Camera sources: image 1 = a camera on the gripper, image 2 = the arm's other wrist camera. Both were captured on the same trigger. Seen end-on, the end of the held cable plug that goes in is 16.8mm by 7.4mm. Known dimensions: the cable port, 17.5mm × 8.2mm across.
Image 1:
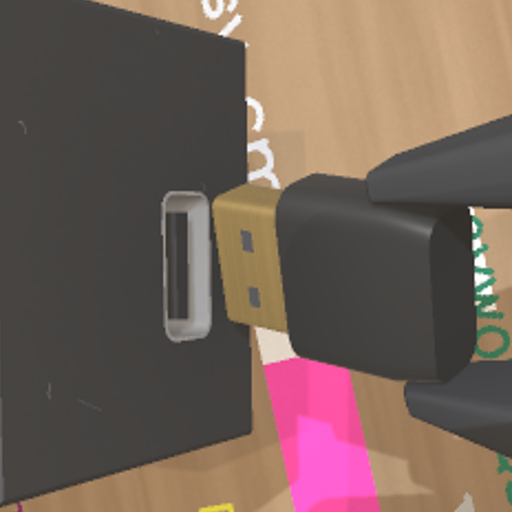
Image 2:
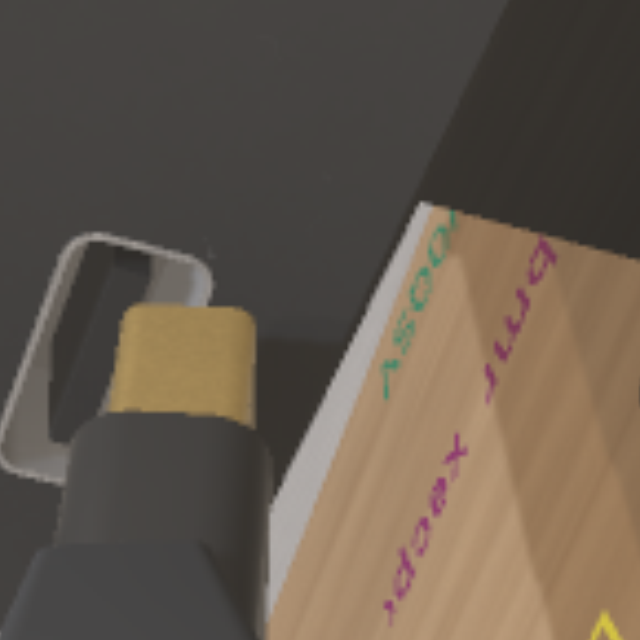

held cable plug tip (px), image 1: (238, 252)
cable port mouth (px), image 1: (187, 265)
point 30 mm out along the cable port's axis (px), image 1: (404, 266)
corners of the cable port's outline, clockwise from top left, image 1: (164, 193), (206, 195), (209, 333), (167, 339)
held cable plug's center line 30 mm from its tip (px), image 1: (443, 292)
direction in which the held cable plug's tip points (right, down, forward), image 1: [-0.85, -0.16, 0.50]
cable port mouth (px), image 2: (99, 369)
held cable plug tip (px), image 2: (190, 411)
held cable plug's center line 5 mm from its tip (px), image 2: (182, 472)
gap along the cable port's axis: 4.0 mm
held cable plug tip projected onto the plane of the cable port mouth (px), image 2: (187, 369)
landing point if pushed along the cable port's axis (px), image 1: (212, 252)
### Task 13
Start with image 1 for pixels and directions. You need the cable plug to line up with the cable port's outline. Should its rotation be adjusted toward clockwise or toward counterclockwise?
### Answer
It should be adjusted toward clockwise.
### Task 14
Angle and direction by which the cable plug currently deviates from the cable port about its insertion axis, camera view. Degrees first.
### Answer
20° counterclockwise
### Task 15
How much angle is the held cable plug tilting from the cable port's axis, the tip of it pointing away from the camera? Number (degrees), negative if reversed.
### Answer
4
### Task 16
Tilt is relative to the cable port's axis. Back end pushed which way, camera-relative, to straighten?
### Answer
Away from the camera.
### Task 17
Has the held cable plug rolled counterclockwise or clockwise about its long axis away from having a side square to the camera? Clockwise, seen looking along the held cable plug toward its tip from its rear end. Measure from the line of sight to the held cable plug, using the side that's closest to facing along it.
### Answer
counterclockwise
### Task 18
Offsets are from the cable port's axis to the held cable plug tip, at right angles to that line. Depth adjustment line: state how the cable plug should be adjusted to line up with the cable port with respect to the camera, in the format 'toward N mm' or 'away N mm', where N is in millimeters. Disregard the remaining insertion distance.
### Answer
toward 5.0 mm
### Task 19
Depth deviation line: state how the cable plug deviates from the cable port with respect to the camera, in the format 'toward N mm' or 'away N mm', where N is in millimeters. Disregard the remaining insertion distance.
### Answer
away 5.0 mm
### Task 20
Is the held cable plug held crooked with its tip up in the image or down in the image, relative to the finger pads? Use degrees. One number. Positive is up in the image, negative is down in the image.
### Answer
6
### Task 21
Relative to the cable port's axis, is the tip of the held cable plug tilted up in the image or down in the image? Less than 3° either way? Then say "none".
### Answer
up
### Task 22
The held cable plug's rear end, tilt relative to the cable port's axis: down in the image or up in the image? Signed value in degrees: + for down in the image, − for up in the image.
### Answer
9
